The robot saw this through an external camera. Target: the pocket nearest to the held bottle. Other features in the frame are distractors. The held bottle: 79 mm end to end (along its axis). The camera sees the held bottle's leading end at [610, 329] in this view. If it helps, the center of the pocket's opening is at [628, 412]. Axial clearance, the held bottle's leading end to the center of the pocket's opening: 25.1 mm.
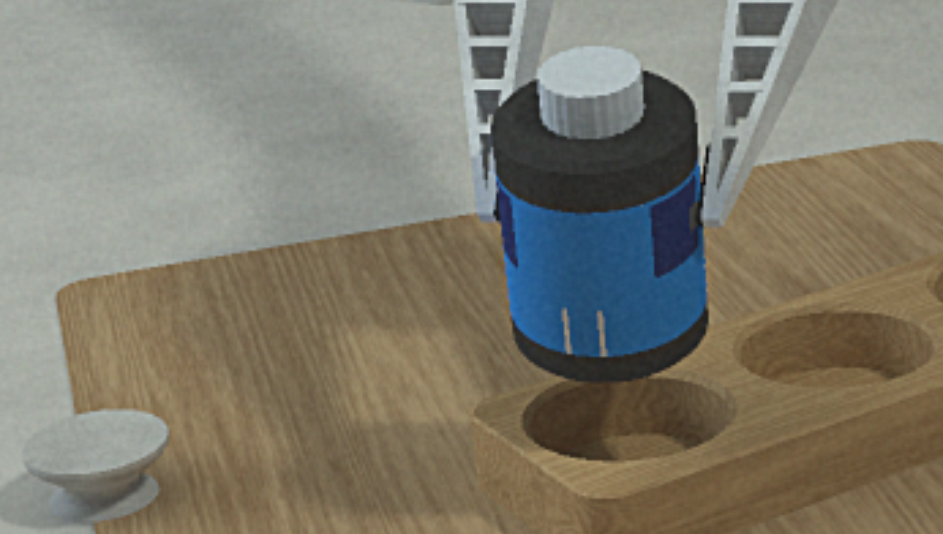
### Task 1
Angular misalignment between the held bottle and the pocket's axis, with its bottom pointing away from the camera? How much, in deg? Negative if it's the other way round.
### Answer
12

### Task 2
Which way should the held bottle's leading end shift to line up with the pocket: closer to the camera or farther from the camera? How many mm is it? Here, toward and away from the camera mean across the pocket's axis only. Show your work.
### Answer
Bottom at [610, 329], pocket at [628, 412]
Gap along the axis ≈ 25.1 mm
Pushed straight in, it lands at [618, 414]
Its miss has a component of 1.2 px closer to the camera
Scale that way ≈ 1.6 px/mm
Offset = 1.2 / 1.6 = 0.7 mm
Answer: 0.7 mm farther

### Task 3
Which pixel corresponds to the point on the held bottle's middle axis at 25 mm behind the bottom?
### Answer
[604, 251]

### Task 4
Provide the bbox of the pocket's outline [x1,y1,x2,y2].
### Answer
[529, 370, 729, 457]

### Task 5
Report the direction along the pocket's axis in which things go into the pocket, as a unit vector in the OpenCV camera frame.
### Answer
[0.10, 0.93, 0.34]

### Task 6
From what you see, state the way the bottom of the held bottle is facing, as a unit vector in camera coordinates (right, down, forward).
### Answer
[0.09, 0.84, 0.53]

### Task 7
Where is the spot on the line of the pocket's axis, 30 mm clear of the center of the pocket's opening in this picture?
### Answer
[620, 310]

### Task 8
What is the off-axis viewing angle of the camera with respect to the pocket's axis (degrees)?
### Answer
65

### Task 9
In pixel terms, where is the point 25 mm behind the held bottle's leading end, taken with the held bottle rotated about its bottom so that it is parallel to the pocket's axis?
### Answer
[603, 242]

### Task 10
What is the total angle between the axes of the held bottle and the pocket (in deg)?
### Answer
12
